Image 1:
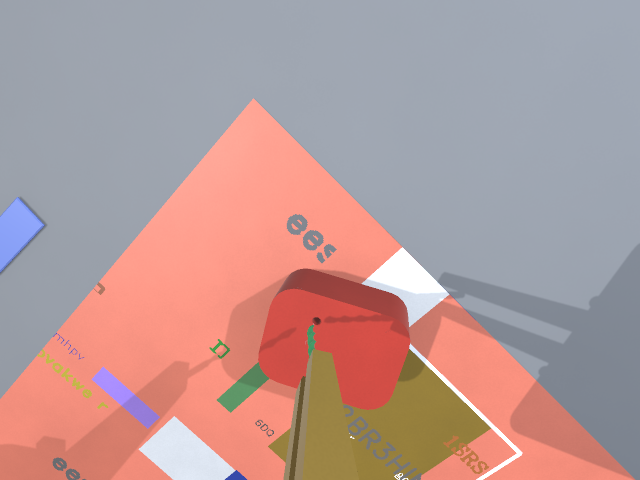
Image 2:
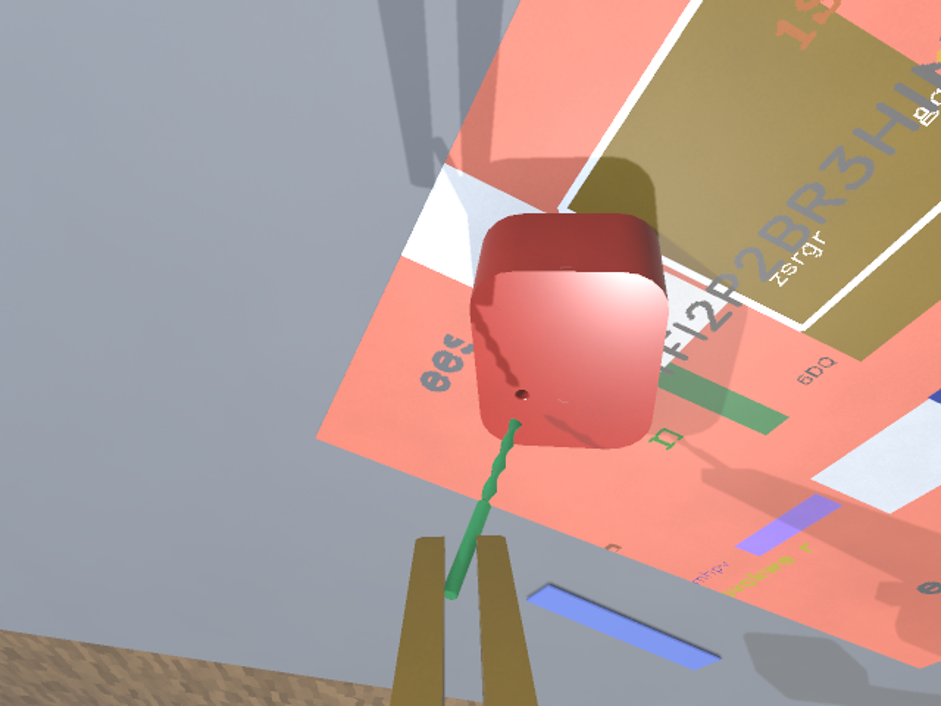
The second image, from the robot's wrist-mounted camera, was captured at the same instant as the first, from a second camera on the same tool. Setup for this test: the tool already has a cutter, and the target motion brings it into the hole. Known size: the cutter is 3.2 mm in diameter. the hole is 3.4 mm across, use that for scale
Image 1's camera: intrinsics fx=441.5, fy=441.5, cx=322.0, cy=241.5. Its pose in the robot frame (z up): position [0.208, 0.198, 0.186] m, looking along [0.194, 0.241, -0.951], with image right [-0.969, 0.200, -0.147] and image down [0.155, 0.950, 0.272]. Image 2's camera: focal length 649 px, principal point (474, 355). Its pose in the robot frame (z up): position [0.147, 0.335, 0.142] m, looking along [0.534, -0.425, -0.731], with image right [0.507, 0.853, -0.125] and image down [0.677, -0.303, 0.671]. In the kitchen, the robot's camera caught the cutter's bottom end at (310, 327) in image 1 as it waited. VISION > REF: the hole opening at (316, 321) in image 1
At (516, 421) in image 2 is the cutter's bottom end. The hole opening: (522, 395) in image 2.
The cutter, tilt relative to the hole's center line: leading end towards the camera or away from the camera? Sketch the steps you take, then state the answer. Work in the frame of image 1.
Leading end at (310, 327)
10 mm back along its center line: (311, 337)
If it were straight, that would be at (306, 340)
The difference has a component of 4.0 px towards the camera
At about 2.42 px/mm, that's 4.0 / 2.42 = 1.7 mm
Its back end leans asin(1.7 / 10) = 10° that way, so its leading end points away from the camera
Final answer: Away
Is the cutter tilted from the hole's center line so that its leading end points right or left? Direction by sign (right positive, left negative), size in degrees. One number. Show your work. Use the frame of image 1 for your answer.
Leading end at (310, 327)
10 mm back along its center line: (311, 337)
If it were straight, that would be at (306, 340)
The difference has a component of 4.2 px right
At about 2.74 px/mm, that's 4.2 / 2.74 = 1.5 mm
Its back end leans asin(1.5 / 10) = 9° that way, so its leading end points left
Final answer: -9
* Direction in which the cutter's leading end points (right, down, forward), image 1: [-0.05, -0.17, 0.98]
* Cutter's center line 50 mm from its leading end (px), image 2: (453, 583)
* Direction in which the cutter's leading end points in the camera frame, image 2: [0.29, -0.53, 0.80]
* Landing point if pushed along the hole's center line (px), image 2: (518, 397)
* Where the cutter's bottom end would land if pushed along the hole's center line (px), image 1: (314, 318)
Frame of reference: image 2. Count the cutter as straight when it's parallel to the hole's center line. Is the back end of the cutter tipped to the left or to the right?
left
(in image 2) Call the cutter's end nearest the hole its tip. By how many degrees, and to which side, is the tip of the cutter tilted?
10° to the right
